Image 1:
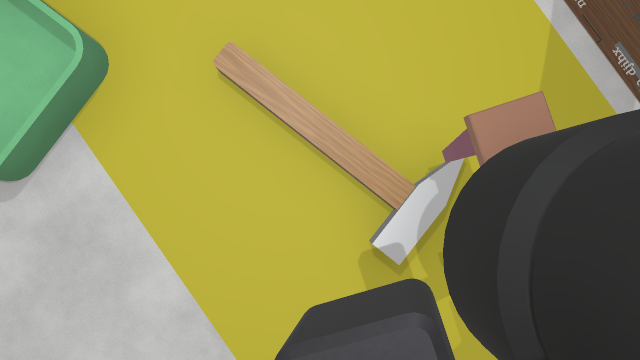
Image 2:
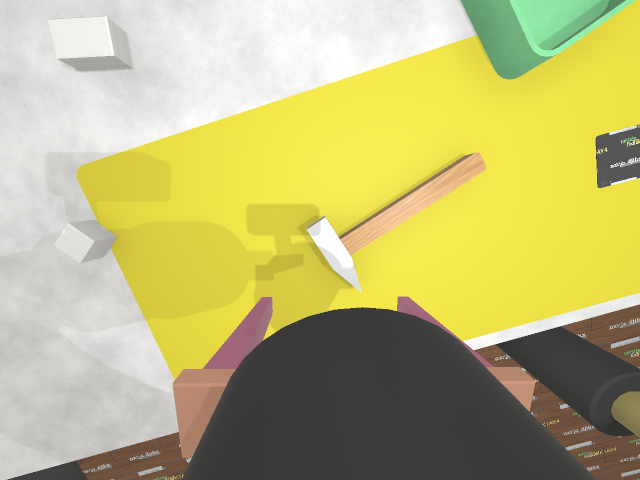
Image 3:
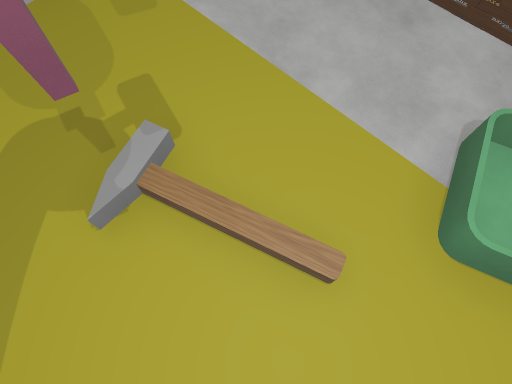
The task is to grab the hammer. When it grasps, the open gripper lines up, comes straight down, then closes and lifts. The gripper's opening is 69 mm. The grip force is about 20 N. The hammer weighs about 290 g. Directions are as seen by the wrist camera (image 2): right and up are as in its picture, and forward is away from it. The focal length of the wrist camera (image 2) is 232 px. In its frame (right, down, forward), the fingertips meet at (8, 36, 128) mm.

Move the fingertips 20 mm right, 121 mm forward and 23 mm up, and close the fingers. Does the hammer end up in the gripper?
Yes.
